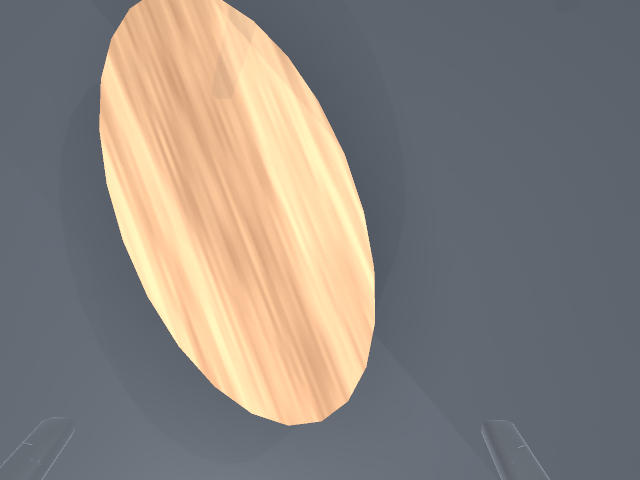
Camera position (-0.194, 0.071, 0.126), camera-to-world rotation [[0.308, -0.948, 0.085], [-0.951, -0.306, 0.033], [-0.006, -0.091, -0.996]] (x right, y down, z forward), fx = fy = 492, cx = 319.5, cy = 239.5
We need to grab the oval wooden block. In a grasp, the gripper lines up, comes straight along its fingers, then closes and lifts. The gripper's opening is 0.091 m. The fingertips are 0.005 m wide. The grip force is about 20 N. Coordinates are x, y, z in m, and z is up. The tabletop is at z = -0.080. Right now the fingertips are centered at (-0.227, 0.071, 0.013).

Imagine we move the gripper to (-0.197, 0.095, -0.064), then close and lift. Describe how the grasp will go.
It's held firmly, and lifts cleanly.

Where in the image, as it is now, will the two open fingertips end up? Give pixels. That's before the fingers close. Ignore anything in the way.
(141, 273) and (376, 274)

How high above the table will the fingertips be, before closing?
0.016 m
